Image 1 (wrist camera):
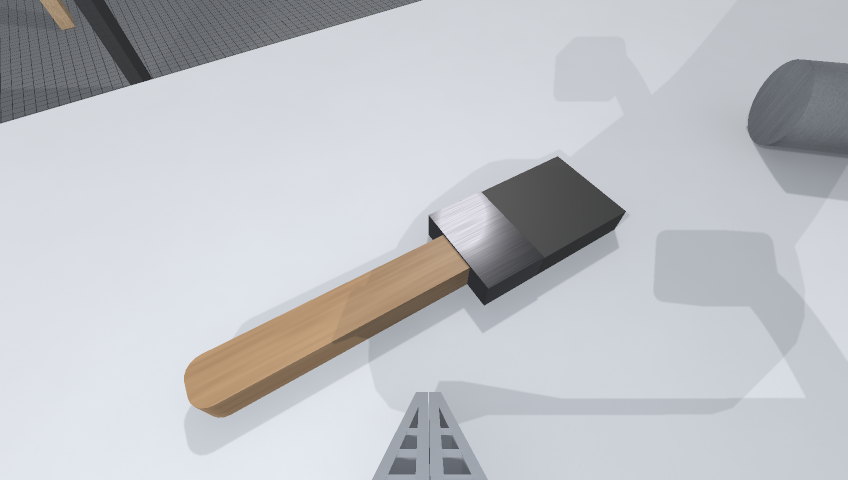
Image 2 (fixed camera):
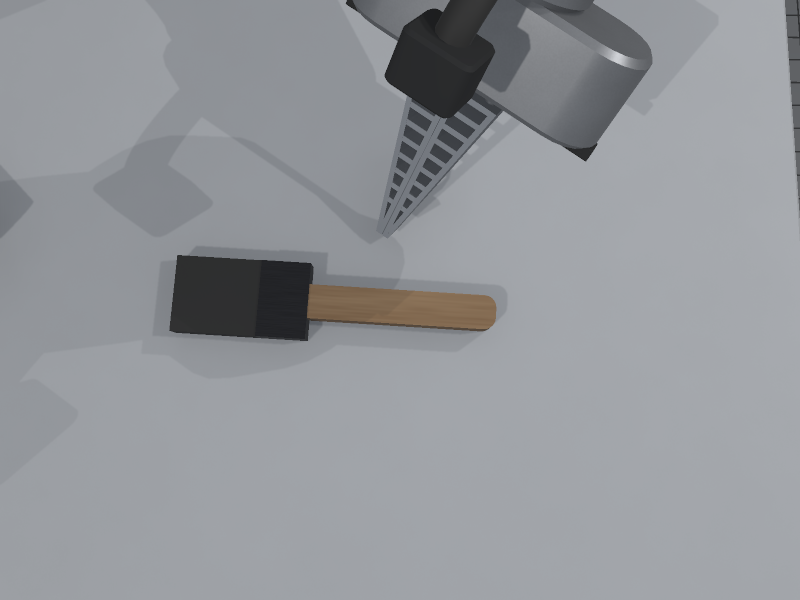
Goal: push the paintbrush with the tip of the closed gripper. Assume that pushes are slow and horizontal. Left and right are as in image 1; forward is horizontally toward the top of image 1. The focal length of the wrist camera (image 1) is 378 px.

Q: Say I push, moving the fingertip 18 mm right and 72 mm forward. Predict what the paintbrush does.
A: It slides along with almost no turn.

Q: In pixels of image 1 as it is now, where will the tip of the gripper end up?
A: (469, 229)

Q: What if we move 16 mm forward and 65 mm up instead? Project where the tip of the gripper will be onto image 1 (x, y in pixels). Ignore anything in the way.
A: (428, 245)

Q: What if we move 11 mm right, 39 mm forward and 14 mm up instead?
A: (461, 278)
